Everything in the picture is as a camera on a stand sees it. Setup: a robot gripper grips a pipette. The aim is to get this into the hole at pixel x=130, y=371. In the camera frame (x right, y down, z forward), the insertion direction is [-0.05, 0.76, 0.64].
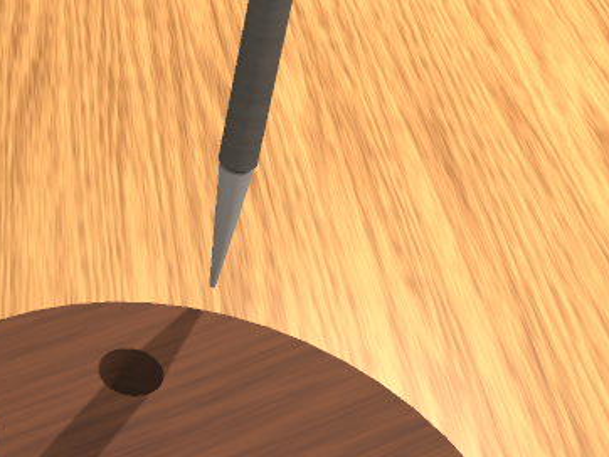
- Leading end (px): x=212, y=285
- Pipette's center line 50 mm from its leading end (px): x=258, y=60
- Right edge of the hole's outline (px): x=163, y=379
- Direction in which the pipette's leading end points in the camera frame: [-0.04, 0.80, 0.60]
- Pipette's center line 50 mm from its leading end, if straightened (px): x=263, y=68
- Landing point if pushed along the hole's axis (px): x=211, y=291

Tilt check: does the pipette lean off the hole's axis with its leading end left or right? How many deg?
Right, 1°

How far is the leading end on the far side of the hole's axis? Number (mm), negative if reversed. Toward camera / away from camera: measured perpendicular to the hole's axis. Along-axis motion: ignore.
26.0

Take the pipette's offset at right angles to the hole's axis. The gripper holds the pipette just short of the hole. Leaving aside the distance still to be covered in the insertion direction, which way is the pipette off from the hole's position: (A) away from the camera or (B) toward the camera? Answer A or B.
A

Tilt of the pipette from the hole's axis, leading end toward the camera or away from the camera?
Toward

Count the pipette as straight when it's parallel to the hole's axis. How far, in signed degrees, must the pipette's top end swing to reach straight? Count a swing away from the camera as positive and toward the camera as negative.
-3°
